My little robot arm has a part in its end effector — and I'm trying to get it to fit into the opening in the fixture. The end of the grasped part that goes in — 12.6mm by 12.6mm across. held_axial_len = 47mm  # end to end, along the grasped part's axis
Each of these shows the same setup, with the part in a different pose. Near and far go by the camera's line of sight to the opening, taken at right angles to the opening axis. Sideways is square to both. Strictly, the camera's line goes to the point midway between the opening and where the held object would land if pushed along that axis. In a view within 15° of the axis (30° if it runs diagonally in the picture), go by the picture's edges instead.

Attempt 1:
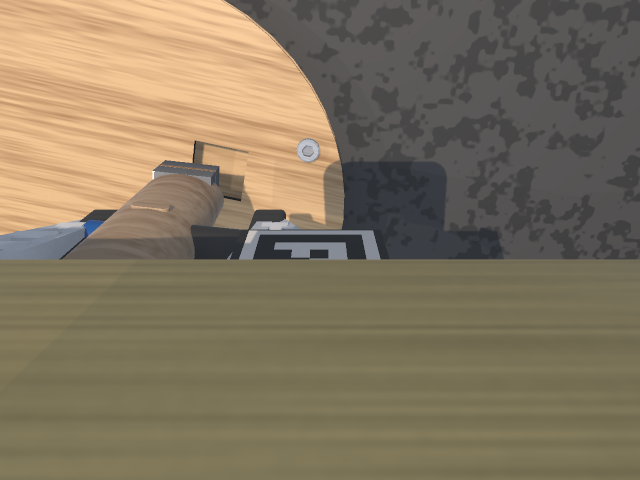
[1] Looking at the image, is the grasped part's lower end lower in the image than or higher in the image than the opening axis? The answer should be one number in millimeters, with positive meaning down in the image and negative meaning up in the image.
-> 0
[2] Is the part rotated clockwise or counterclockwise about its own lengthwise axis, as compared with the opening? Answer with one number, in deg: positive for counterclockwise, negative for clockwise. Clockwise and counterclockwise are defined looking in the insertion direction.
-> 5.8
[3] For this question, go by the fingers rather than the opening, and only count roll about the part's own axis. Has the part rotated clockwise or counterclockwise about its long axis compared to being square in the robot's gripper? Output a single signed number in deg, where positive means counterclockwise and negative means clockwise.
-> -6.5
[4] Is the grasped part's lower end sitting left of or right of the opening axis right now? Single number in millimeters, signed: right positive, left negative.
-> -3
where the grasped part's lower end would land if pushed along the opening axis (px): (207,170)
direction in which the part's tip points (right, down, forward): [0.00, -0.42, 0.91]

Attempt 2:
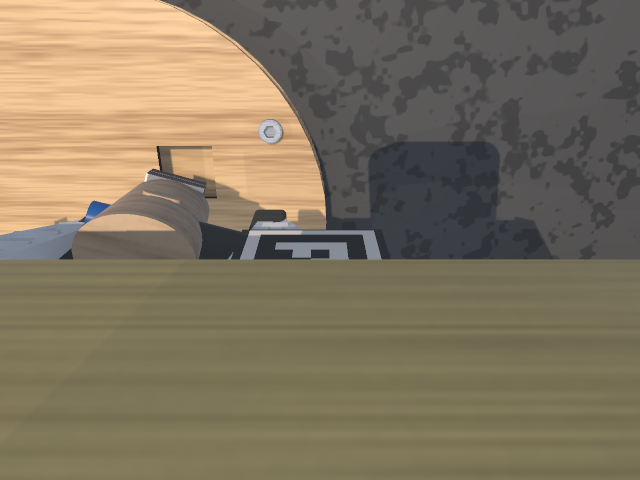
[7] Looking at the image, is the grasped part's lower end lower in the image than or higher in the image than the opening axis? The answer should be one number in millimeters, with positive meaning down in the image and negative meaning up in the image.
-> 3
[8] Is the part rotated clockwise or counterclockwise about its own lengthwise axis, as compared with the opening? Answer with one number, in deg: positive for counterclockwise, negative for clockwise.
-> -18.0
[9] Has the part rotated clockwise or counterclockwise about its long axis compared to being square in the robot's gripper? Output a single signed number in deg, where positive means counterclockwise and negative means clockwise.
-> -17.2
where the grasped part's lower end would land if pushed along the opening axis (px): (188,184)
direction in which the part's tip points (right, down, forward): [-0.18, -0.26, 0.95]

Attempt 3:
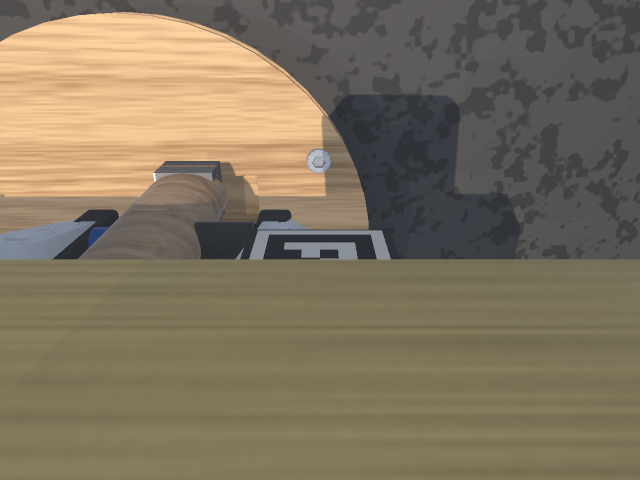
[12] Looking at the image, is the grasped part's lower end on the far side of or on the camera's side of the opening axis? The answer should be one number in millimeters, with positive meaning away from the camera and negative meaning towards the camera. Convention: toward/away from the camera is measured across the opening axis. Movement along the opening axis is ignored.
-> -4
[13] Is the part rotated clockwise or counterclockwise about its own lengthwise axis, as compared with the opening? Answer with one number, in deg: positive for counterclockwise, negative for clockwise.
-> 0.6
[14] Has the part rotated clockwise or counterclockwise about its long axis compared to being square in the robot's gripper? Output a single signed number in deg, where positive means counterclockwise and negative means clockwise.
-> 0.0
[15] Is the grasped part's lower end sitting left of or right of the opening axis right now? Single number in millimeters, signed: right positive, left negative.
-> -9
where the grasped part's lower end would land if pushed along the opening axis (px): (200,177)
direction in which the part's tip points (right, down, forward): [-0.01, -0.44, 0.90]

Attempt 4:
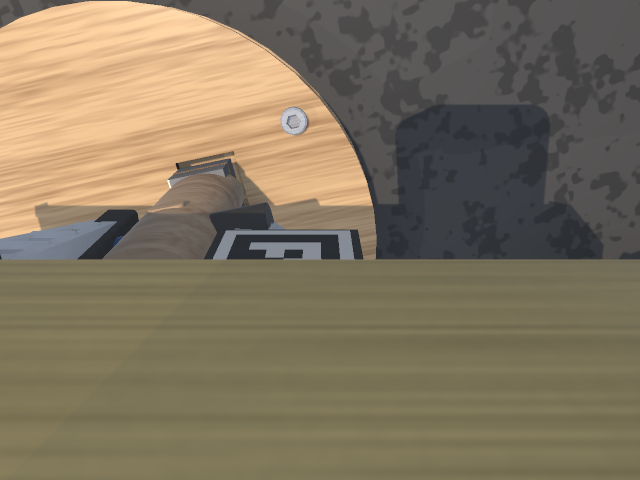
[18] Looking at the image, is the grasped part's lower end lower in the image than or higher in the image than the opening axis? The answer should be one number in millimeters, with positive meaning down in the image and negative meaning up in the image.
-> 0
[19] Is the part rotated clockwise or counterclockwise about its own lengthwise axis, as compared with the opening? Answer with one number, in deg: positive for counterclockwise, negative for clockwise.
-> 0.0
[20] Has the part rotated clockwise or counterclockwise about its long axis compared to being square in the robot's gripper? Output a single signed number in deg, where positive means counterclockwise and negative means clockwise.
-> 11.9
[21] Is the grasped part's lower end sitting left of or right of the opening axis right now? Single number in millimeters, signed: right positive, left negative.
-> 0
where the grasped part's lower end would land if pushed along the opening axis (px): (213,187)
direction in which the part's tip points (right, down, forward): [0.00, -0.42, 0.91]

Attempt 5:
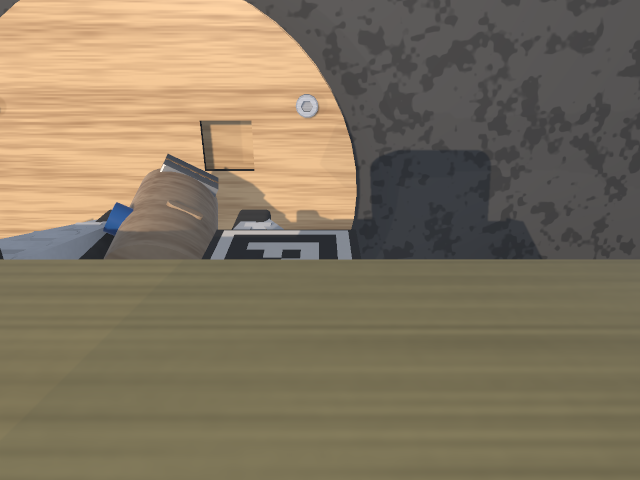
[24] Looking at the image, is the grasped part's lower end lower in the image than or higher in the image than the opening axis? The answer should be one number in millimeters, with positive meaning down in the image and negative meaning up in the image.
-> 5
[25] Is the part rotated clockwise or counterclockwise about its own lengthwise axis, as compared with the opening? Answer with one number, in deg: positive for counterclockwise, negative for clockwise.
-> -30.7
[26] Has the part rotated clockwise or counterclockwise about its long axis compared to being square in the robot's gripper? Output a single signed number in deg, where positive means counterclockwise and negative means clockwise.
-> -30.7
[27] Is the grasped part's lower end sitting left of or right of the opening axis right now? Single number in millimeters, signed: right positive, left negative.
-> -7
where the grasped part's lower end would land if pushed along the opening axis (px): (205,162)
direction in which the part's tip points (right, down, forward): [-0.20, -0.41, 0.89]

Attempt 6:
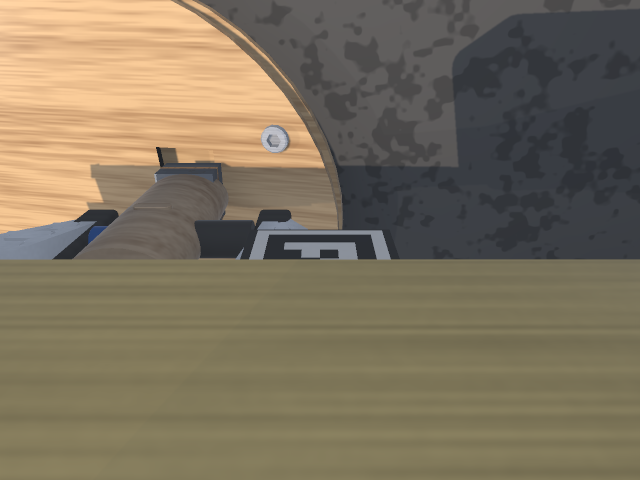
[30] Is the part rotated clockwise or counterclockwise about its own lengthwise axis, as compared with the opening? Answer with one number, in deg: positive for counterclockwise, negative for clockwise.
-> 0.0
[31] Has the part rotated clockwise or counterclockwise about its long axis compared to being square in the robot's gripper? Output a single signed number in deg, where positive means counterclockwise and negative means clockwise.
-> 0.0
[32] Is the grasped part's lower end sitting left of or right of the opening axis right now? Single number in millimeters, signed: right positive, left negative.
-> 3
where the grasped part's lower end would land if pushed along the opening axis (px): (201,182)
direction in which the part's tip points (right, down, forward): [0.00, -0.42, 0.91]

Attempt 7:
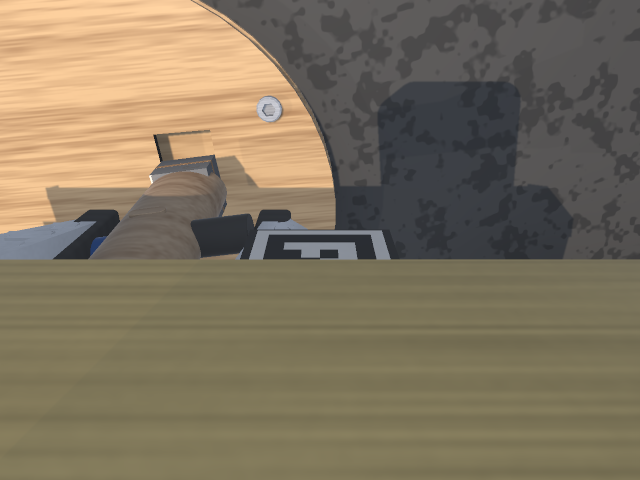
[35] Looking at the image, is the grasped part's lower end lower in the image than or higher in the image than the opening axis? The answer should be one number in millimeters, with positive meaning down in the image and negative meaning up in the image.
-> 2
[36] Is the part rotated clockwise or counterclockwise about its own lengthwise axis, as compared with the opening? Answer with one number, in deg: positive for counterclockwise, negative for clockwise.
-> 2.6
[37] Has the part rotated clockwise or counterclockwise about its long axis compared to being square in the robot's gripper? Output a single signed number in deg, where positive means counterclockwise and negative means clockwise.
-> 7.4
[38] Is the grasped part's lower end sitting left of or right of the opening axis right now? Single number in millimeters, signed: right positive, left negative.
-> 4
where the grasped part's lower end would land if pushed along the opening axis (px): (204,167)
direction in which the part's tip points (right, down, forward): [-0.01, -0.48, 0.88]

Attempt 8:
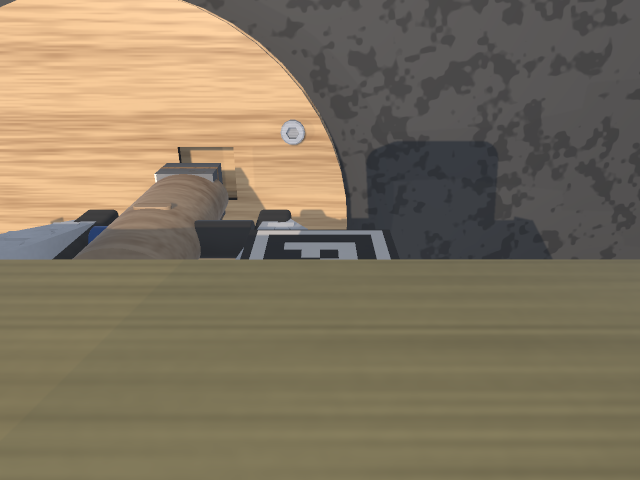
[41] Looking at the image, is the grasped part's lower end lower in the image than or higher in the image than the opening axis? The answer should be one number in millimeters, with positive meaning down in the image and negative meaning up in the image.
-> 0
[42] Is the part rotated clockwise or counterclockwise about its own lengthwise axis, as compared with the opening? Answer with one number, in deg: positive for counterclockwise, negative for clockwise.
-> 0.0
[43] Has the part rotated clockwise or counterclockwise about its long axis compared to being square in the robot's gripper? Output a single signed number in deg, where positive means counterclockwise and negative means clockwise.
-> 0.0
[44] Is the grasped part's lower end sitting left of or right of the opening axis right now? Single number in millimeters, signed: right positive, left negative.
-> 0
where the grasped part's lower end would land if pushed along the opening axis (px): (208,174)
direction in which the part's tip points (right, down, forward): [0.00, -0.42, 0.91]
